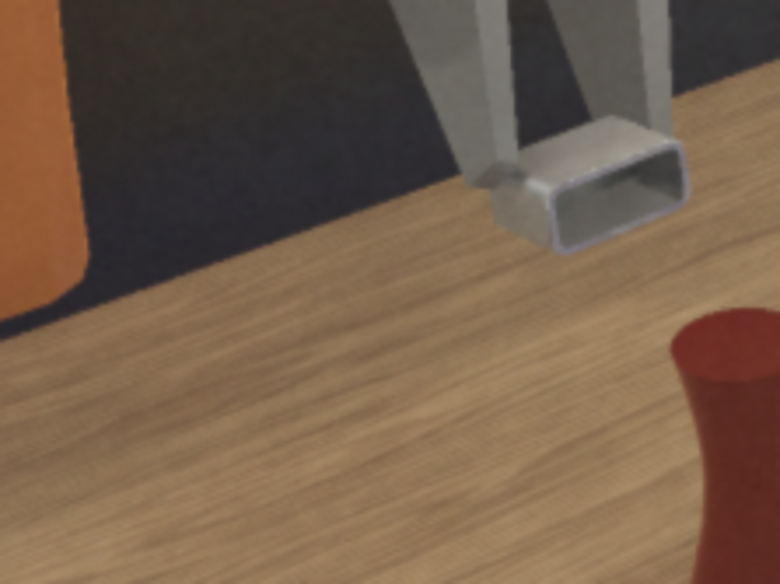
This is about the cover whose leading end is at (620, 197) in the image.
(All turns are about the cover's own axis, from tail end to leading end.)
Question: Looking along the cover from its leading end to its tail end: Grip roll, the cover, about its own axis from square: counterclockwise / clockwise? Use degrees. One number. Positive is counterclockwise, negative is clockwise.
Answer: 26
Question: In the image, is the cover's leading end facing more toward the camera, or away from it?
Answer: toward
